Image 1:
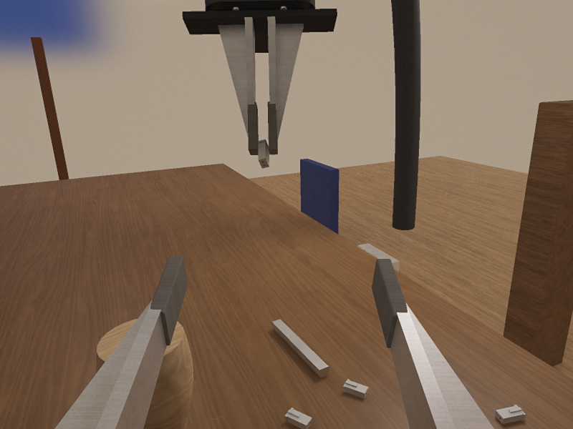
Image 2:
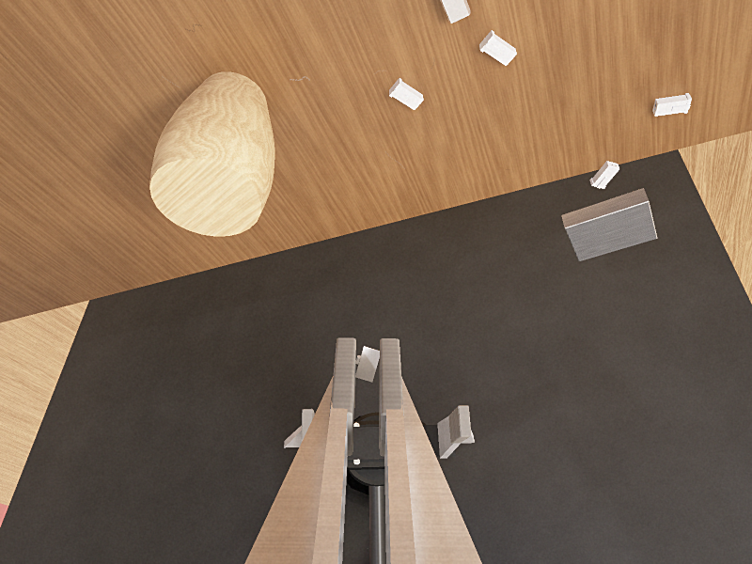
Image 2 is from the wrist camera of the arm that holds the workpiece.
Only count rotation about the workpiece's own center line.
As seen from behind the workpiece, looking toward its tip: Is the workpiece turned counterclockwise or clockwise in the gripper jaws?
Clockwise
